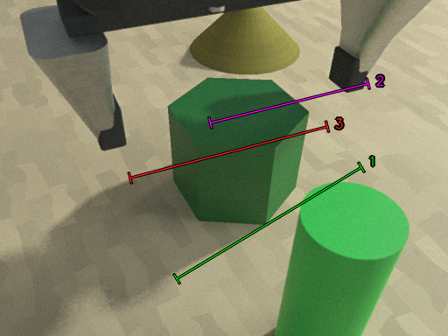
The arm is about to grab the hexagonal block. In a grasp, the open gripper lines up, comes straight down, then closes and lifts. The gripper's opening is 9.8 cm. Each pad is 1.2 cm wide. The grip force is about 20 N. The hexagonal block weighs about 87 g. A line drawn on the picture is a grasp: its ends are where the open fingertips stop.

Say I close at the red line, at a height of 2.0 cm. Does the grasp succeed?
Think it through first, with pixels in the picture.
Open fingertips: [130, 177] and [327, 126]
Way in: clear.
The fingers overlap it by 2.2 cm from their tips.
Width at the pads: 5.1 cm
Once gripped, the pads press on it head-on.
Weight: about 87 g
Center of mass: [235, 149], 0.0 cm horizontally from the middle of where it's gripped
The pads can hold that.
Answer: Yes
